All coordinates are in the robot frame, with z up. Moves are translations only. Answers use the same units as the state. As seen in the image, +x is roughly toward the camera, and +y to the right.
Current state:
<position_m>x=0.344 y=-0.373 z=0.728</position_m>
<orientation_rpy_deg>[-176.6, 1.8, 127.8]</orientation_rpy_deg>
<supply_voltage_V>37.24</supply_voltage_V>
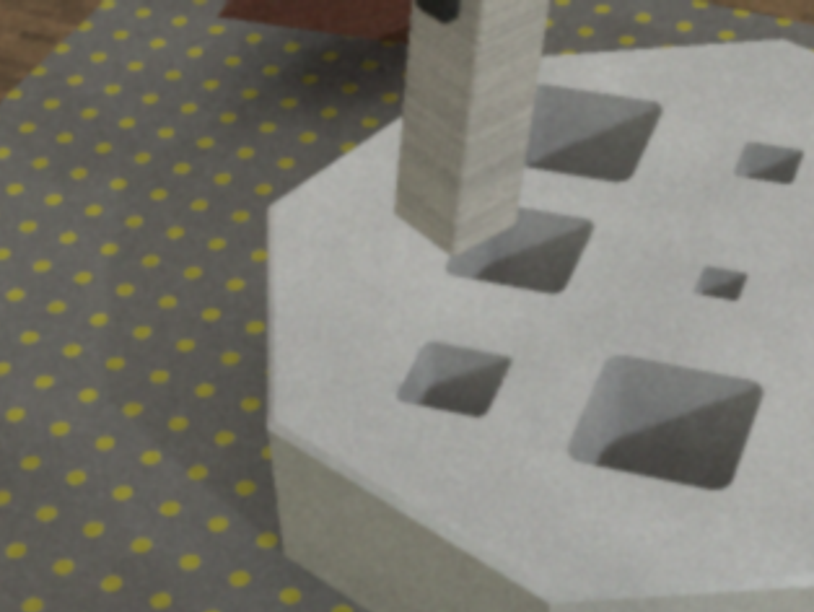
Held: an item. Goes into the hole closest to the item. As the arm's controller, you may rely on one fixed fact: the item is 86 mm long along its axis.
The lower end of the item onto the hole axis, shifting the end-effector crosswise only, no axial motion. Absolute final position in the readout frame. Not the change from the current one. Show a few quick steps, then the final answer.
Now at x=0.344 y=-0.373 z=0.728
Move by x=-0.001 y=-0.001 z=0.000
x: 0.344 - 0.001 = 0.343
y: -0.373 - 0.001 = -0.374
z: 0.728 + 0.000 = 0.728
Final answer: x=0.343 y=-0.374 z=0.728
